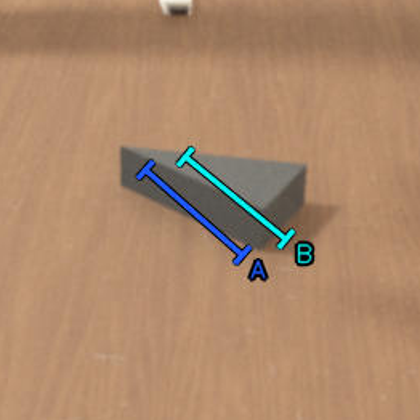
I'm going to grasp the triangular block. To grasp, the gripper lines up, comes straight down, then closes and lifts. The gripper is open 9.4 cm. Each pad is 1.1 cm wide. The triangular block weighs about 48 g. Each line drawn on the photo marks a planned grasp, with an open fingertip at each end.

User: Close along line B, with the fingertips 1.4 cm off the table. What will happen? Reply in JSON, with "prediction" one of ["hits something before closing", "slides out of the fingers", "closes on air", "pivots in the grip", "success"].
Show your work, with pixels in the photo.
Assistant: Open fingertips: (185, 156) and (285, 239)
Way in: clear.
The fingers overlap it by 0.8 cm from their tips.
Width at the pads: 6.6 cm
Once gripped, the pads press on it about 15° from head-on.
Weight: about 48 g
Center of mass: (227, 192), 0.8 cm horizontally from the middle of where it's gripped
The pads can hold that.
Answer: {"prediction": "success"}
